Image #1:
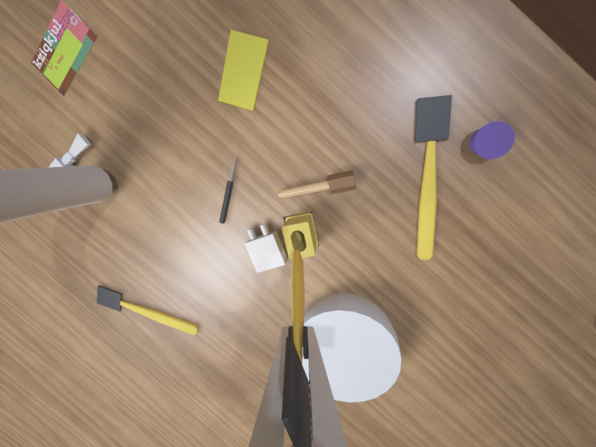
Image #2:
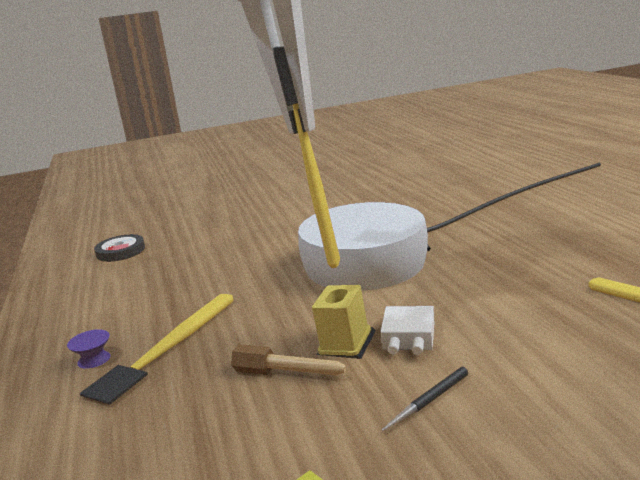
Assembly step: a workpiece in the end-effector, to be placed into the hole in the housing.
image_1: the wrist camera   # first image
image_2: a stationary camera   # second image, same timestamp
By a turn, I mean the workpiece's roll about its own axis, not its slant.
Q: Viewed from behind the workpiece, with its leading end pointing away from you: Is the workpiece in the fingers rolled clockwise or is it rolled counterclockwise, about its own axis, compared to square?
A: Counterclockwise
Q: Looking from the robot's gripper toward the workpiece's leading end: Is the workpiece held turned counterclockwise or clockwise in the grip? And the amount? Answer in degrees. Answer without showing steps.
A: 17.4° counterclockwise
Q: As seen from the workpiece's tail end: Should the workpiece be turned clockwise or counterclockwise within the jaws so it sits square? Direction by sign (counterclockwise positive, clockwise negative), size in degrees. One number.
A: -17.4
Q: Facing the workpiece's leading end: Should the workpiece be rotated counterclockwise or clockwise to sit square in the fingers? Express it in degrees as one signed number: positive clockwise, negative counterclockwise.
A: -17.4
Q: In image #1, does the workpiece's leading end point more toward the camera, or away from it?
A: Away
